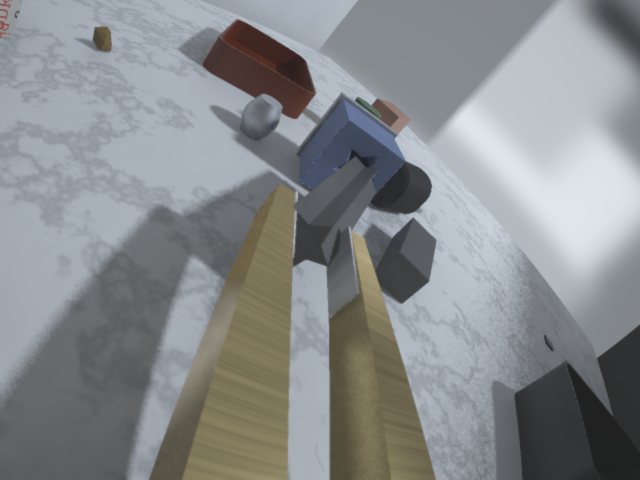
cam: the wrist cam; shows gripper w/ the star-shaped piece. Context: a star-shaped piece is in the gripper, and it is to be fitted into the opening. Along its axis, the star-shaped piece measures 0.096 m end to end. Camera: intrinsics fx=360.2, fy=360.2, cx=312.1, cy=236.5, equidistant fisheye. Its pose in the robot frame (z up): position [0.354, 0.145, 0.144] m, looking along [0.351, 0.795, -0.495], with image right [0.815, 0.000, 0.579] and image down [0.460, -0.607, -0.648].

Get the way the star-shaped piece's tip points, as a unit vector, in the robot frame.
[0.40, 0.92, 0.01]
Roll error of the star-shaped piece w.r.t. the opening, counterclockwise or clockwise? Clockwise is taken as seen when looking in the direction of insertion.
Clockwise
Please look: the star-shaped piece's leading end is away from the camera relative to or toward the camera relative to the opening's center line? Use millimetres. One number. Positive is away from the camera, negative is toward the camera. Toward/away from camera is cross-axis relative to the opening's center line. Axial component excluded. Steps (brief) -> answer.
Tip at (360, 177), opening at (357, 168)
Gap along the axis ≈ 11.2 mm
Pushed straight in, it lands at (358, 169)
Its miss has a component of 0.1 px away from the camera
Scale that way ≈ 1.45 px/mm
Offset = 0.1 / 1.45 = 0.1 mm
So: 0.1
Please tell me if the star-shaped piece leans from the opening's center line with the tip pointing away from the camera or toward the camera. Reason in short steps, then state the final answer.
Tip at (360, 177)
50 mm back along its center line: (337, 202)
If it were straight, that would be at (371, 227)
The difference has a component of 27.3 px toward the camera
At about 1.78 px/mm, that's 27.3 / 1.78 = 15.3 mm
Its back end leans asin(15.3 / 50) = 18° that way, so its tip points away from the camera
So: Away
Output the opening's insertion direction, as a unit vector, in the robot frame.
[0.00, 1.00, 0.00]
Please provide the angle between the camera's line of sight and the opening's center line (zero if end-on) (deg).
27
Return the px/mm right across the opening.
1.6
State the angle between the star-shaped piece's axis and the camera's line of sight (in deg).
18
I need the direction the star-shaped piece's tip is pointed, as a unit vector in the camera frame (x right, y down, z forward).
[0.33, -0.38, 0.87]
